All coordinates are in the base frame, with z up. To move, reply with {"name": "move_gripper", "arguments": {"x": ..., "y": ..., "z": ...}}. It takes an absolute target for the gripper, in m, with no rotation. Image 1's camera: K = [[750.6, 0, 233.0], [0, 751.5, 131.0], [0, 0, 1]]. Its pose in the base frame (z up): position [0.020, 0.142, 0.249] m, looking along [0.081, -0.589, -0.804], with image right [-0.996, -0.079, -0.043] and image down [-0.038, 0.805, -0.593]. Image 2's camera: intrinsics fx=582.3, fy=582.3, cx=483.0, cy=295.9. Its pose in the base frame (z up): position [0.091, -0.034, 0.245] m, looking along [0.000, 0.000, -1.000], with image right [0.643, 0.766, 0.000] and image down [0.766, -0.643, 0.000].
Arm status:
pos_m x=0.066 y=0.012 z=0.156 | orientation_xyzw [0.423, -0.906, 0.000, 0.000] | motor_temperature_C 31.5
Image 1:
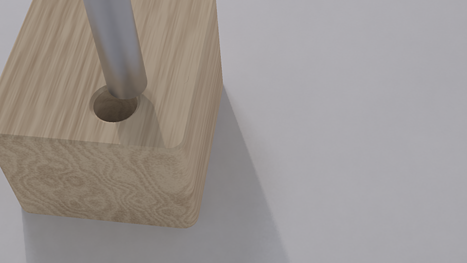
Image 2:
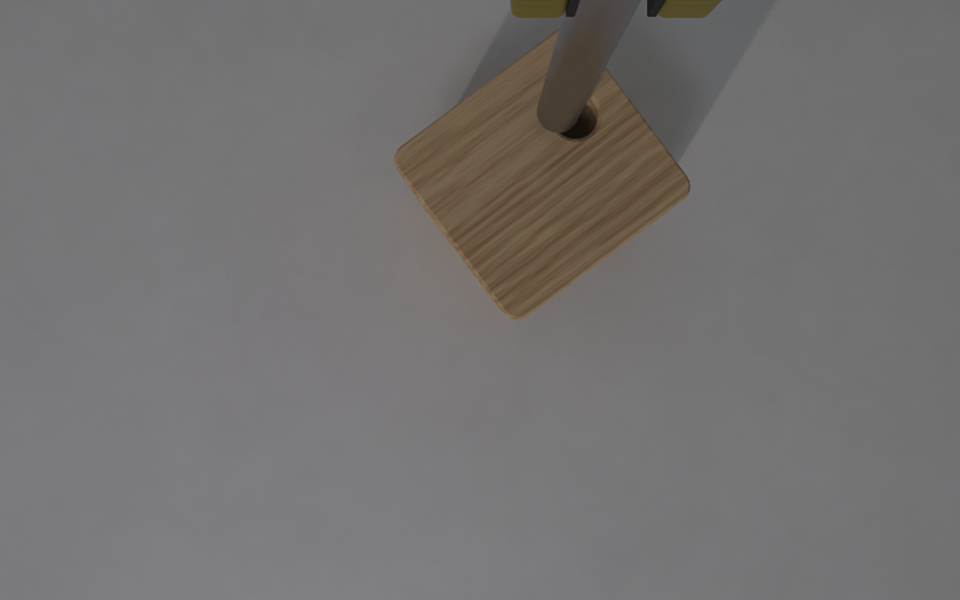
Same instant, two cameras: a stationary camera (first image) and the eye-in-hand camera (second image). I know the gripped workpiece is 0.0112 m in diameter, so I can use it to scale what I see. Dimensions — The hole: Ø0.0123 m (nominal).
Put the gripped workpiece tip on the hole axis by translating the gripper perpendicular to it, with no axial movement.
{"name": "move_gripper", "arguments": {"x": 0.069, "y": 0.016, "z": 0.156}}

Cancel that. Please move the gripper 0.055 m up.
{"name": "move_gripper", "arguments": {"x": 0.066, "y": 0.012, "z": 0.211}}
